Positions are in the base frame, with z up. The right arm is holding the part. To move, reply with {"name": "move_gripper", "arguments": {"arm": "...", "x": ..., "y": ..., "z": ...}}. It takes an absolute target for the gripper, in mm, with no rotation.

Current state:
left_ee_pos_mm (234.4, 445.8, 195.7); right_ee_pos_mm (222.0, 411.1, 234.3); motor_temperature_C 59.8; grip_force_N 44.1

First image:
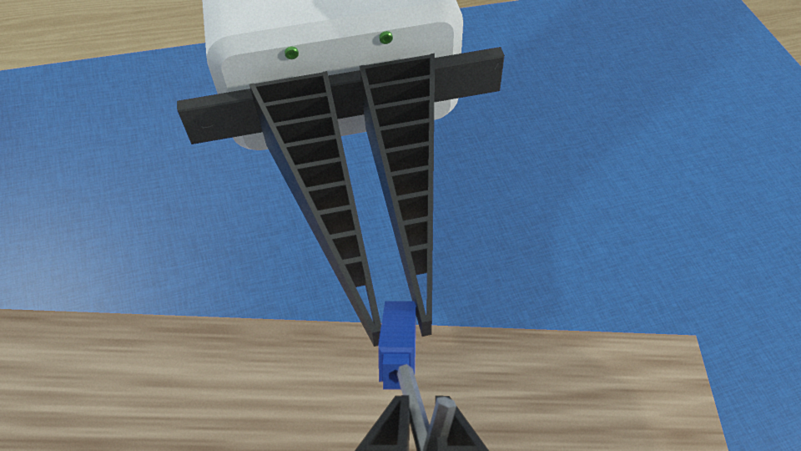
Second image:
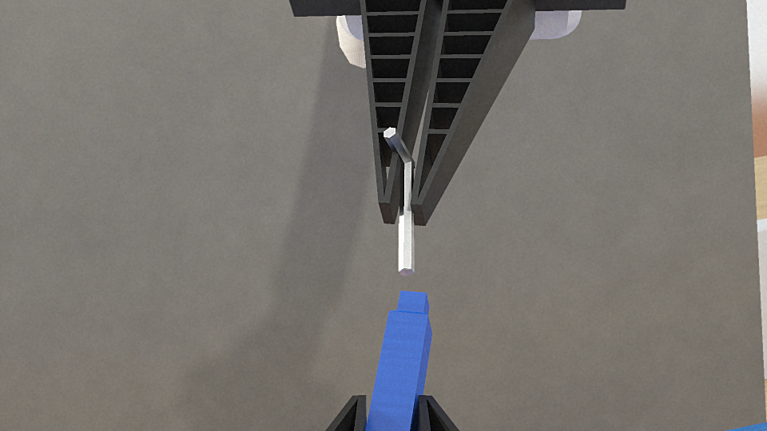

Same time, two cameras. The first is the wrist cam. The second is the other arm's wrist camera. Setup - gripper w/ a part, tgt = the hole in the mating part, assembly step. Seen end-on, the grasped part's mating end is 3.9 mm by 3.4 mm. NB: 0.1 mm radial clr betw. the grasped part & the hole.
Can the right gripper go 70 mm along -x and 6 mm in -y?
{"name": "move_gripper", "arguments": {"arm": "right", "x": 152.0, "y": 405.1, "z": 234.3}}

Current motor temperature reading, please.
59.8 C
